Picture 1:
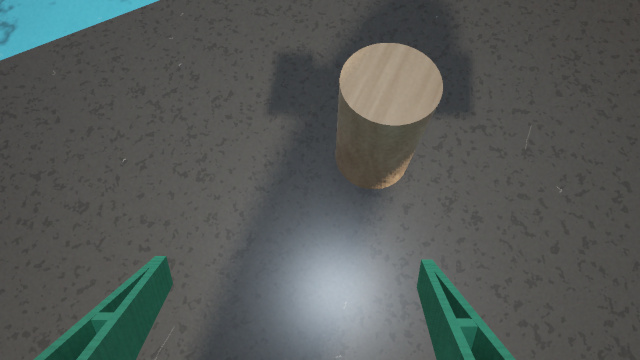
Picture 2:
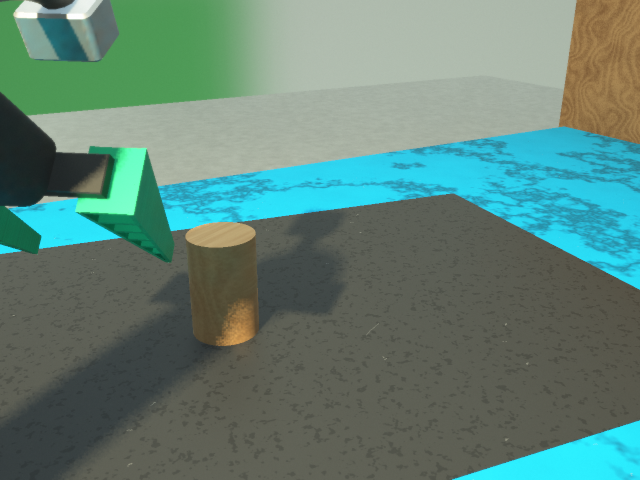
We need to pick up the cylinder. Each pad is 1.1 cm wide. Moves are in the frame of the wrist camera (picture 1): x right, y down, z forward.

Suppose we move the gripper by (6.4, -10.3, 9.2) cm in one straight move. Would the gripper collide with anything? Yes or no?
Yes

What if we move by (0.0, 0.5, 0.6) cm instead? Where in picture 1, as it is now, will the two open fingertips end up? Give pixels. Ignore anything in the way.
(177, 279) and (413, 282)

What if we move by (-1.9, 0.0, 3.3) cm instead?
(159, 248) and (348, 251)

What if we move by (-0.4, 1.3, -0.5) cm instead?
(148, 319) and (409, 323)
